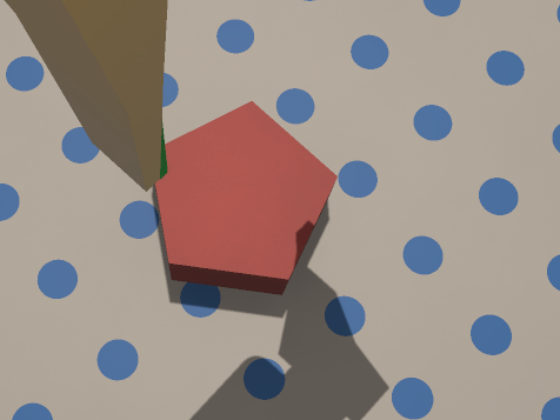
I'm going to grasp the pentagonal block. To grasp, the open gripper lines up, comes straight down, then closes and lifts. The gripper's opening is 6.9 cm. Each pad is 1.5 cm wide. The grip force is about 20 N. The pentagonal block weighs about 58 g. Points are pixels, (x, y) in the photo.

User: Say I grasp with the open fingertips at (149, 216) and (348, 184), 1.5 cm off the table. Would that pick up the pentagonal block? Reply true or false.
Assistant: true
